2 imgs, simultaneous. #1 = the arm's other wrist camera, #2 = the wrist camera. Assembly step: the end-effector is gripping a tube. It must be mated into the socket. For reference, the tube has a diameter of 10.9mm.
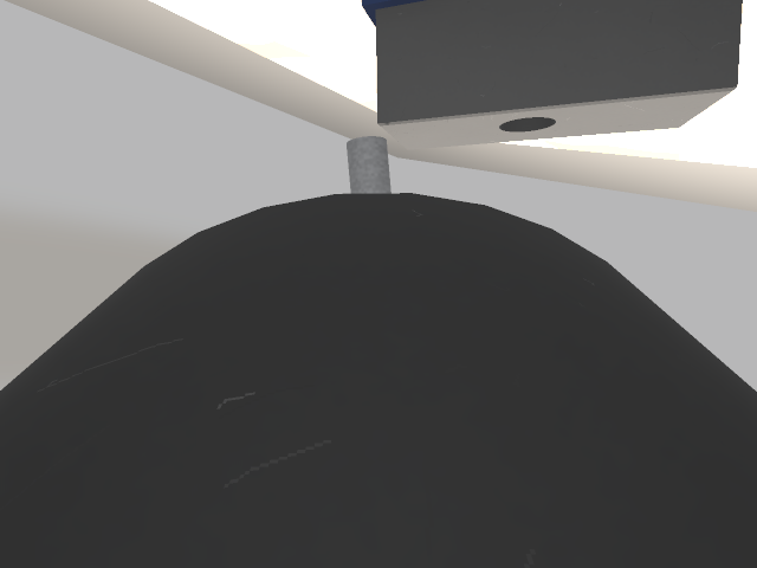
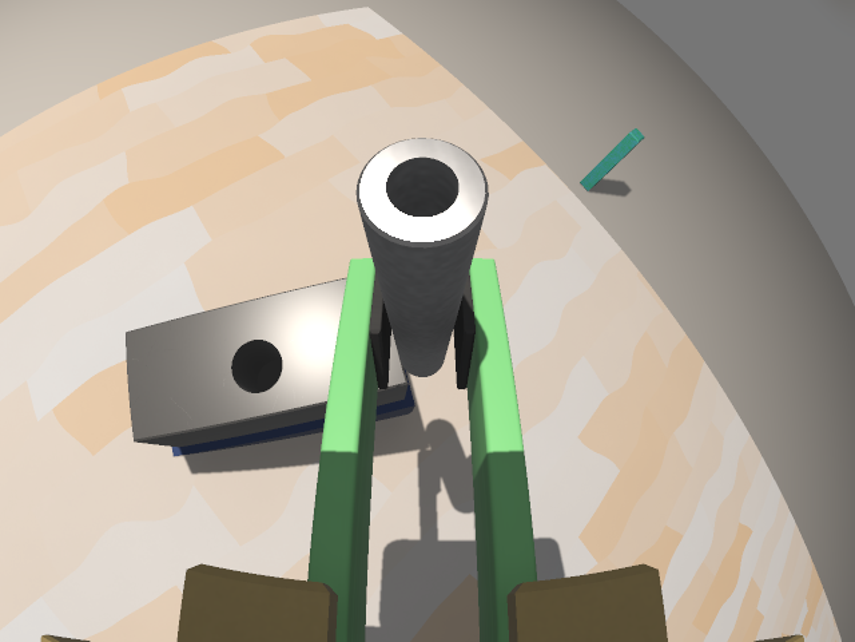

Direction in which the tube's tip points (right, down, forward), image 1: [-0.09, -1.00, -0.04]
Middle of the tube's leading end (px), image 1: (366, 142)
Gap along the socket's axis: 3 mm
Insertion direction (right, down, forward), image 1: [-0.02, -1.00, -0.09]
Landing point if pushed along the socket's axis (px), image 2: (421, 357)
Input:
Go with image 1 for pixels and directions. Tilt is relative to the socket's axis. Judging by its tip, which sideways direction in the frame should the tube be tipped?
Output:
Right
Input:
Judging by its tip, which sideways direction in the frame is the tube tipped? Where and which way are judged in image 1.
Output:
Left
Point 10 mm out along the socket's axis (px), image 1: (526, 164)
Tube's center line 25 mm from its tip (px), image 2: (422, 329)
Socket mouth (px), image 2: (256, 366)
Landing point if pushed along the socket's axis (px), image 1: (366, 132)
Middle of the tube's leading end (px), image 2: (422, 354)
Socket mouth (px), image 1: (527, 125)
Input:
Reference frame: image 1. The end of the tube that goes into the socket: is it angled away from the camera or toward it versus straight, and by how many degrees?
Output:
Away from the camera, 2°
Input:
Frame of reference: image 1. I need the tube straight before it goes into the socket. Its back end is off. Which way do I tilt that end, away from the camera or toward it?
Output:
Away from the camera.
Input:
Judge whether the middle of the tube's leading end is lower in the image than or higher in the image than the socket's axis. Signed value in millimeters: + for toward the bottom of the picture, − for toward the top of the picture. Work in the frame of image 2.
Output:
-4
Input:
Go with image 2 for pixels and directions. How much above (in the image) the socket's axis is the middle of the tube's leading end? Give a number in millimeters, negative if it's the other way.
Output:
4
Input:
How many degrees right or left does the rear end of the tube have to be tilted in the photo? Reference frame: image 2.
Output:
4° right.
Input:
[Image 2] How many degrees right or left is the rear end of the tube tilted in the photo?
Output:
4° left.
